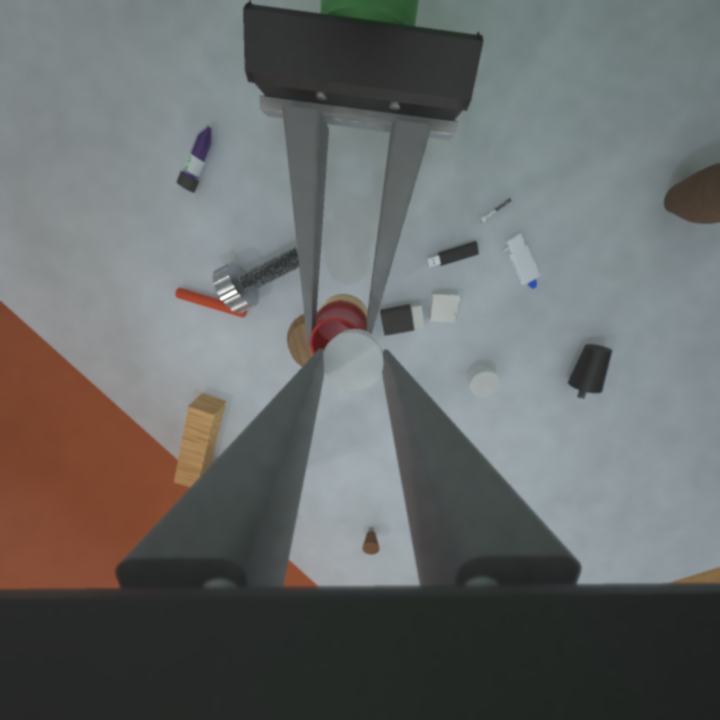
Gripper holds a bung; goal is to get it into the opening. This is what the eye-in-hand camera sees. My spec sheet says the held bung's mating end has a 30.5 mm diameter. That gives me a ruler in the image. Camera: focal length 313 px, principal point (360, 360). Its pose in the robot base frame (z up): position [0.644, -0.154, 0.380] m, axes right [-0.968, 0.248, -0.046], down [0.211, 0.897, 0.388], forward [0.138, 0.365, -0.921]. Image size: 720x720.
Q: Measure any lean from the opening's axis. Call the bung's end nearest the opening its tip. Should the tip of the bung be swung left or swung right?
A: It should be swung left.

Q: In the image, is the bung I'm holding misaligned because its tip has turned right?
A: Yes

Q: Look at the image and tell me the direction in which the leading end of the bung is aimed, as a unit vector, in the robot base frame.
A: [-0.05, 0.09, -0.99]

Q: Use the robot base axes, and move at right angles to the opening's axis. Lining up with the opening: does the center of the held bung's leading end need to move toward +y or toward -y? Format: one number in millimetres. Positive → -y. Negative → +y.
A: +3

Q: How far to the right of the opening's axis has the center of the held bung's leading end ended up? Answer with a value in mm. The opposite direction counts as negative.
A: +13

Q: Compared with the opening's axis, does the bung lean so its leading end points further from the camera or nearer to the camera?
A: further

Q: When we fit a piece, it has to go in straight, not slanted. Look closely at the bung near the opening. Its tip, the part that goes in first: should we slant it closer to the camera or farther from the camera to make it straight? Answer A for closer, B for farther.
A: A

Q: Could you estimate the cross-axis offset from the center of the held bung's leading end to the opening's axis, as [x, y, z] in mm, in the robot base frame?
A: [13.5, -2.9, 0.2]

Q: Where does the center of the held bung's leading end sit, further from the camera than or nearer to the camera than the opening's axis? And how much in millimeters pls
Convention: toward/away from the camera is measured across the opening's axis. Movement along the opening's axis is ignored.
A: 3 mm nearer

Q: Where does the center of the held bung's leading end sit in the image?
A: (358, 349)

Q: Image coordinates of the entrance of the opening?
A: (336, 344)

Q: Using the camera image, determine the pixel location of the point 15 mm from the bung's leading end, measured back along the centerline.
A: (354, 357)

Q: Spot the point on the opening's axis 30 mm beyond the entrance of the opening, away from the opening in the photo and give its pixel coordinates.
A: (331, 363)

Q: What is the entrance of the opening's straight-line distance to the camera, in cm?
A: 19.7 cm

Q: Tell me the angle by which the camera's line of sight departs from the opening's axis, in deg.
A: 21.1

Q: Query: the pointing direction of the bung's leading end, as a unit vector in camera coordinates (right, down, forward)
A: [0.12, -0.31, 0.94]

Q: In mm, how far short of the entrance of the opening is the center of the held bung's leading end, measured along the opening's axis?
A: 11 mm

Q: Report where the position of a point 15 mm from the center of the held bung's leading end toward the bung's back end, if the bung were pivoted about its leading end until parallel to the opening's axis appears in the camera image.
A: (357, 359)

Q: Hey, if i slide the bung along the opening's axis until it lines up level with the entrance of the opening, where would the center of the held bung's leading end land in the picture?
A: (358, 343)
